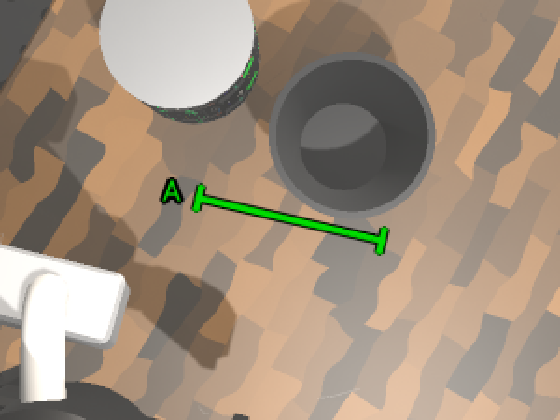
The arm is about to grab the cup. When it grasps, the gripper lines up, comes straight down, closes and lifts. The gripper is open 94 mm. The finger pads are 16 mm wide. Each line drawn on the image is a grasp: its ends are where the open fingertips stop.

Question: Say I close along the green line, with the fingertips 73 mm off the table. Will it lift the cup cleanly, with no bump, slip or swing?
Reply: No
